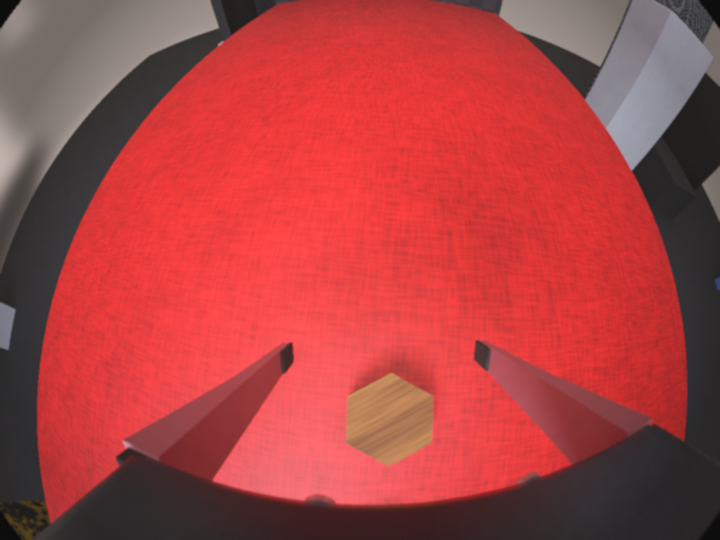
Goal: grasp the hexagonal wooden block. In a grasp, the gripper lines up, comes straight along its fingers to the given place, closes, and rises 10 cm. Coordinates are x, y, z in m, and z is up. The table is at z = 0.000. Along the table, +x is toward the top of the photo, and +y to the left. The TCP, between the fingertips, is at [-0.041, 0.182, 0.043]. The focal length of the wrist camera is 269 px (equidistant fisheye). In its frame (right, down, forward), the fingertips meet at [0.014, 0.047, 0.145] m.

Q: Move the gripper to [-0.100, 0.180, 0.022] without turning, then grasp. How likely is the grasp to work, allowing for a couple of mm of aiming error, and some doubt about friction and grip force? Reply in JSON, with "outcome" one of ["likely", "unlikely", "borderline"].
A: {"outcome": "borderline"}
